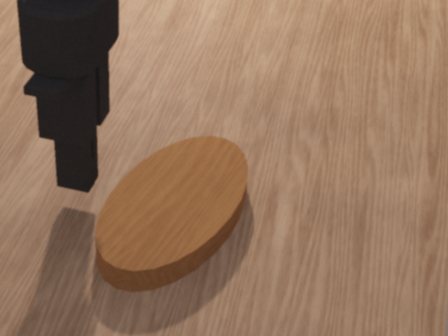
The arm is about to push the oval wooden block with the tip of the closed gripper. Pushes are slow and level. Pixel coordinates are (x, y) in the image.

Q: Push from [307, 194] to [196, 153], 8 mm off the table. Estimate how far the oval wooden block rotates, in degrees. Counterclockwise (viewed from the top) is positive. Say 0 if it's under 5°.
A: 32
